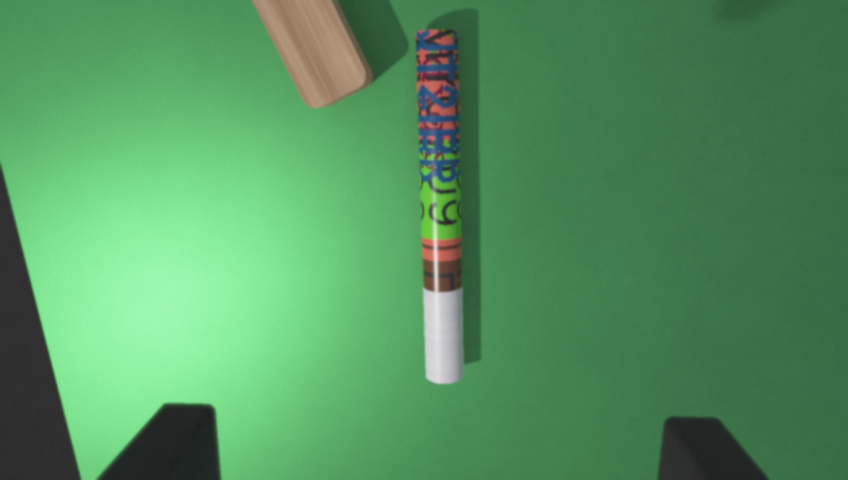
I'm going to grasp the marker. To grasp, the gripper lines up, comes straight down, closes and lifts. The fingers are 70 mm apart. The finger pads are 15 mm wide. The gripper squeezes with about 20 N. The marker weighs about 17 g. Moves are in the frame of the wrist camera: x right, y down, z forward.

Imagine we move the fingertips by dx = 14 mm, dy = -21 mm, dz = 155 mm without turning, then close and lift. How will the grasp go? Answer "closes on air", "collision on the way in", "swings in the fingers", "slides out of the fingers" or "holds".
holds

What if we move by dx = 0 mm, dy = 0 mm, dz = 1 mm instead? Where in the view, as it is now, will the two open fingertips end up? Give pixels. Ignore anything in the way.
(222, 451) and (655, 464)

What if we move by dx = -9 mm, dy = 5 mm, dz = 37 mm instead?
(234, 416) and (549, 424)

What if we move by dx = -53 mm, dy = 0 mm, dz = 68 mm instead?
(108, 366) and (363, 372)
